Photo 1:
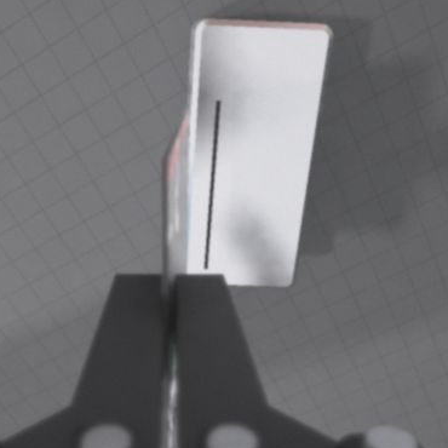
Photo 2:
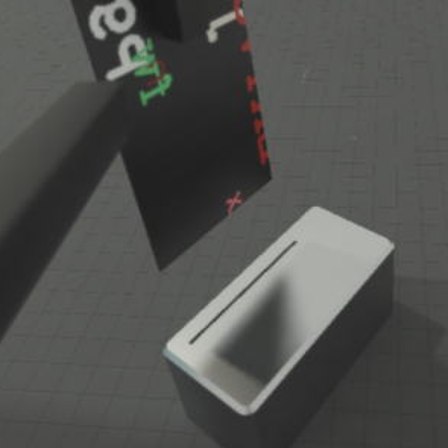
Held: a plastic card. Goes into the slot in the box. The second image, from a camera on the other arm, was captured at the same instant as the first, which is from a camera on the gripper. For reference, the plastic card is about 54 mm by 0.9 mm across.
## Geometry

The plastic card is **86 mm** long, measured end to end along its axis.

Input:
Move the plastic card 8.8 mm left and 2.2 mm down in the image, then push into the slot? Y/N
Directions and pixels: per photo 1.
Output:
No. That move goes the wrong way. Swing the plastic card's back end 4° right and 2° down in the image, pivoting on its tip. Twist it 2° clockwise, as seen from its back end. Move the plastic card 8.8 mm right and 2.2 mm down in the image. Then slide it straight in.
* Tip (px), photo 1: (186, 206)
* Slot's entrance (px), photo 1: (211, 190)
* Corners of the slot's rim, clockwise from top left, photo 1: (216, 103), (220, 103), (208, 266), (203, 266)
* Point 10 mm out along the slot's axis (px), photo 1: (213, 198)
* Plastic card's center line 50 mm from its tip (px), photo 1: (177, 265)
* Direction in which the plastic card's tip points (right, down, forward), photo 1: [0.06, -0.43, 0.90]
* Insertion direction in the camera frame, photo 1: [0.00, -0.46, 0.89]
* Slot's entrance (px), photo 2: (247, 288)
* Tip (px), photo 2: (220, 221)
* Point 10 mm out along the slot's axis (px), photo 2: (243, 268)
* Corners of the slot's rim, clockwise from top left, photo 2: (190, 340), (293, 241), (296, 243), (193, 342)
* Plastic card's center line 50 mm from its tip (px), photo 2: (189, 88)
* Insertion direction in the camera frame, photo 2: [0.07, 0.82, 0.57]
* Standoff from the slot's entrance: 26.1 mm
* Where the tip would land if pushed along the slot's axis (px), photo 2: (232, 273)
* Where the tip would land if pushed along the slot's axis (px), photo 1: (184, 183)
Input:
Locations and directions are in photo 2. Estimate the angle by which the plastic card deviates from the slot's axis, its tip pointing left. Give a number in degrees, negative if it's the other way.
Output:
-1
